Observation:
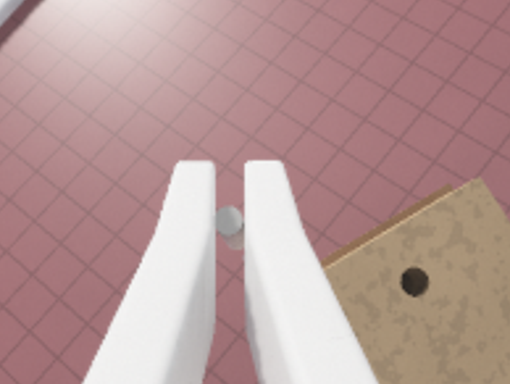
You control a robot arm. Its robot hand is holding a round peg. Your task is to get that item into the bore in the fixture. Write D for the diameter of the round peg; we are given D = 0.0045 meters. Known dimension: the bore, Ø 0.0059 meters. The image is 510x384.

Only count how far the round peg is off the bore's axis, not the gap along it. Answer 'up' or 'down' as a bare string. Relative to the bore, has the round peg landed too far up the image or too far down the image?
up
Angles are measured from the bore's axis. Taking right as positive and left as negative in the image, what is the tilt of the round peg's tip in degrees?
3°
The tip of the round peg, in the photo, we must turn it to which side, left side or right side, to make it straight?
left
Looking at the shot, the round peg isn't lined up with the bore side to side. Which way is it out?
Left
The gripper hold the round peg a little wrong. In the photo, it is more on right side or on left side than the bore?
Left side
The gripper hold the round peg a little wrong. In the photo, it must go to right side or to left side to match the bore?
Right side
